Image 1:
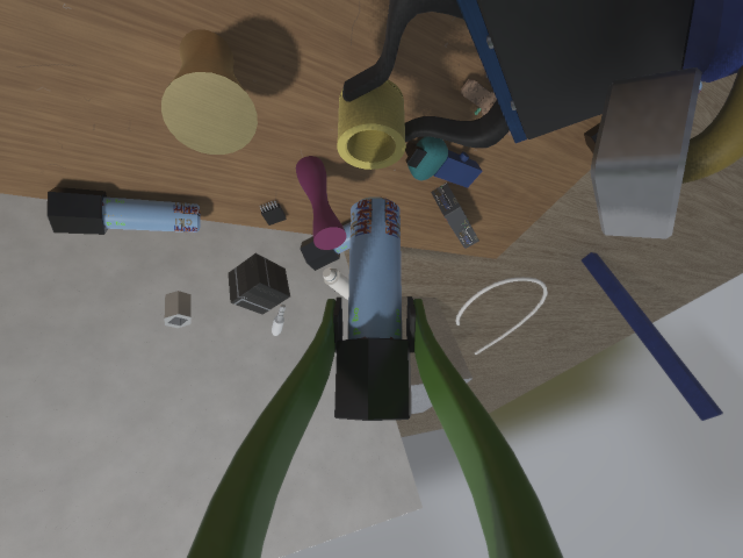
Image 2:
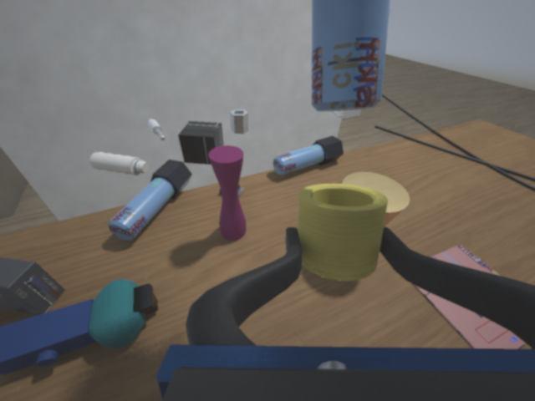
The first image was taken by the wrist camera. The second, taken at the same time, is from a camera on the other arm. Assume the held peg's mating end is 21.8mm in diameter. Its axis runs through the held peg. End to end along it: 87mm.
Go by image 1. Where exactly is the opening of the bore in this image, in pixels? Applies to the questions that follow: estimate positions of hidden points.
x=371, y=148
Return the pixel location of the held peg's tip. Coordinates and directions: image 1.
x=375, y=206
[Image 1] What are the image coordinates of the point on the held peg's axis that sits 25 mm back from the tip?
x=375, y=260
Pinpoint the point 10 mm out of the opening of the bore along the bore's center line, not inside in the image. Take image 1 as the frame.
x=371, y=166
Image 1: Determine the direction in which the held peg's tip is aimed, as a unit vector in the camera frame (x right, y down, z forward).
[0.00, -0.96, 0.28]
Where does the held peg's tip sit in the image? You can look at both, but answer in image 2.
x=344, y=109
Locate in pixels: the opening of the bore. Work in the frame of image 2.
x=341, y=194
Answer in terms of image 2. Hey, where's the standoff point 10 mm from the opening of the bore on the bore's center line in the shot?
x=343, y=168
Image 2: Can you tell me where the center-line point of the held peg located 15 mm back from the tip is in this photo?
x=346, y=58
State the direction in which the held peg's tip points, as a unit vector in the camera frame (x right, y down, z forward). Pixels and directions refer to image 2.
[0.05, 0.95, 0.30]
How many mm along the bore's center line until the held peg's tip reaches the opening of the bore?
30.1 mm
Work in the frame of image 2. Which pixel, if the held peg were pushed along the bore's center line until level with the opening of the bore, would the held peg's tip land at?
x=336, y=195
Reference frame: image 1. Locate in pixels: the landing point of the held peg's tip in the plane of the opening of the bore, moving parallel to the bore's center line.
x=375, y=150
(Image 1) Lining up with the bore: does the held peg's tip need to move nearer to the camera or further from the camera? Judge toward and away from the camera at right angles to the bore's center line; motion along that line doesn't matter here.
Nearer
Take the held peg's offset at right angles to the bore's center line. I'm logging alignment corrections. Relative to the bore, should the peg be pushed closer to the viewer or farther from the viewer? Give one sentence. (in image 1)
It should be pushed closer to the viewer.
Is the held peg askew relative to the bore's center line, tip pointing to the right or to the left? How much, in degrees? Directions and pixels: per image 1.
0 degrees
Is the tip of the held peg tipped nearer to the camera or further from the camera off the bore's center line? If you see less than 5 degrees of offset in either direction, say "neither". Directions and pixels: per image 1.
neither
